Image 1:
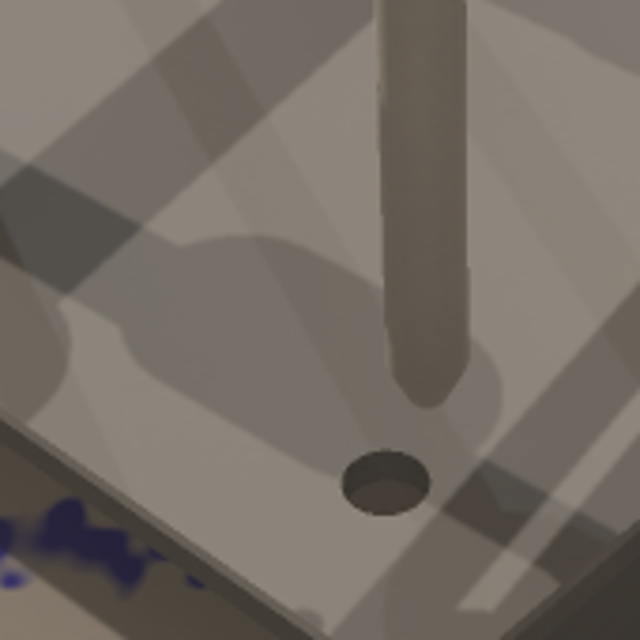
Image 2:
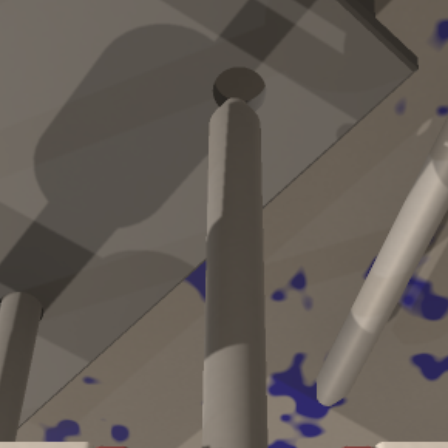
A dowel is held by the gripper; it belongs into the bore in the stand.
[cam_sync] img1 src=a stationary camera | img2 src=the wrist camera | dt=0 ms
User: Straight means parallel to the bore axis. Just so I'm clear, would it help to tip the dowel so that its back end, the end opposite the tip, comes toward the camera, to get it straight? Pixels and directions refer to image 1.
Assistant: No

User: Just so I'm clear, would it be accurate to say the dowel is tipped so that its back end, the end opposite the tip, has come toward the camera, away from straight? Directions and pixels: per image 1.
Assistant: Yes
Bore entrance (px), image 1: (385, 483)
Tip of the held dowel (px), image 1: (427, 392)
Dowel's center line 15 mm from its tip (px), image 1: (424, 204)
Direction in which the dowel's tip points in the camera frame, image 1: [0.00, 0.70, 0.71]
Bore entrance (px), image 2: (239, 91)
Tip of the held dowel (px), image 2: (234, 109)
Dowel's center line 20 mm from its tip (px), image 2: (234, 244)
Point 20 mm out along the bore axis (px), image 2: (231, 217)
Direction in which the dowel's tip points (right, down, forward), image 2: [0.00, -0.77, 0.64]
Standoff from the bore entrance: 7.3 mm
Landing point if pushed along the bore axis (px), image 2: (237, 67)
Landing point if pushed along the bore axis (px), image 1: (430, 480)
